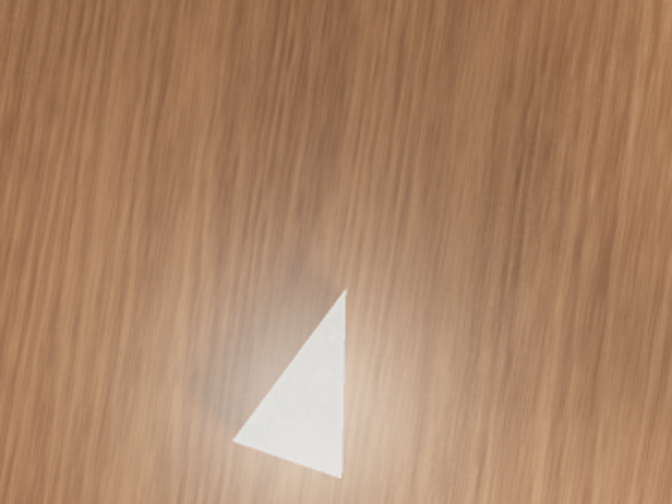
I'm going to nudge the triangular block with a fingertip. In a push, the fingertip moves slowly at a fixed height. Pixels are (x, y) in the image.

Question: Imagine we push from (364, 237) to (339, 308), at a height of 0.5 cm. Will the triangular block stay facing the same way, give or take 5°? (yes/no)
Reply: yes

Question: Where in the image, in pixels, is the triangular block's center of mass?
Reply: (306, 403)

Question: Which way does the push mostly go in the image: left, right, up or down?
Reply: down
